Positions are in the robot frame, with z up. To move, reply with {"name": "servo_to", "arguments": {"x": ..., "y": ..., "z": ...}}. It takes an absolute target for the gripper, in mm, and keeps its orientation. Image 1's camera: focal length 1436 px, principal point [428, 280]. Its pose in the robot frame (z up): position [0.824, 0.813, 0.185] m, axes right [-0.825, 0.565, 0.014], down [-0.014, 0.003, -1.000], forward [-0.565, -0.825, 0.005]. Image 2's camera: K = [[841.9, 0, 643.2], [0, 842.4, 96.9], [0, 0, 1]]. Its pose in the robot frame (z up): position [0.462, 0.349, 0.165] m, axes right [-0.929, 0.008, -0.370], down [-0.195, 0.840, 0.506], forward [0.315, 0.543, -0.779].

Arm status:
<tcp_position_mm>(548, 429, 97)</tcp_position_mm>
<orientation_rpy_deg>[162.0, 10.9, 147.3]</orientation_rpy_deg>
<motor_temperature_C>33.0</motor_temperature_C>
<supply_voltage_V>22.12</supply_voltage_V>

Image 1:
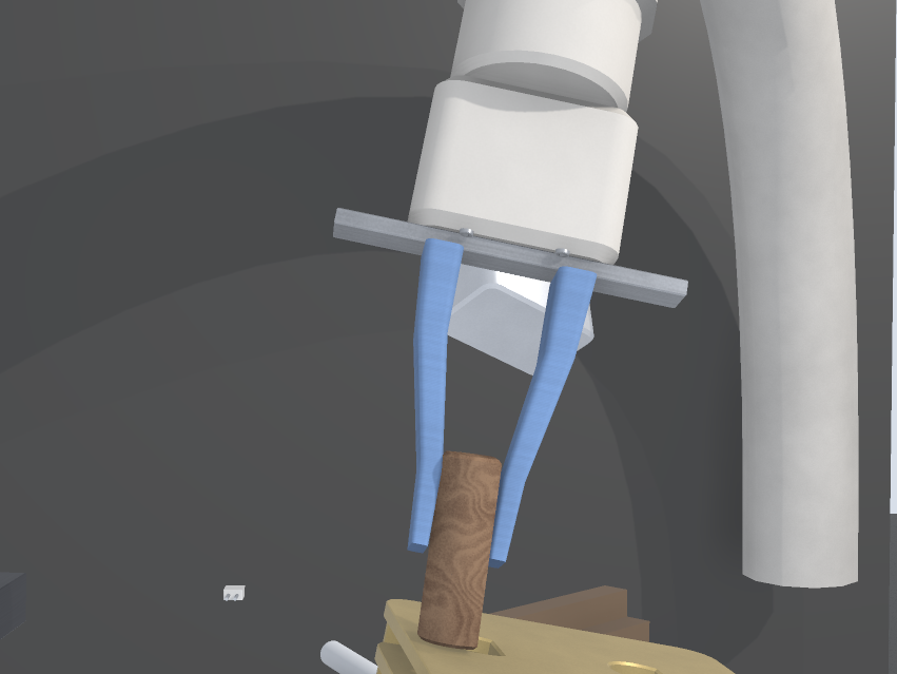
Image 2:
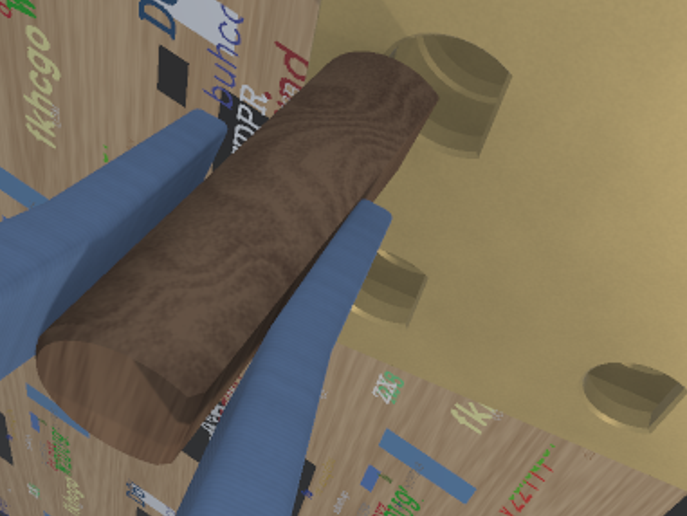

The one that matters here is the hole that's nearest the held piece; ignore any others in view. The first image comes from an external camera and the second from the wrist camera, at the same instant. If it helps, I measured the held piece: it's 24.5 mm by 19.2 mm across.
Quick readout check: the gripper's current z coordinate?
97 mm
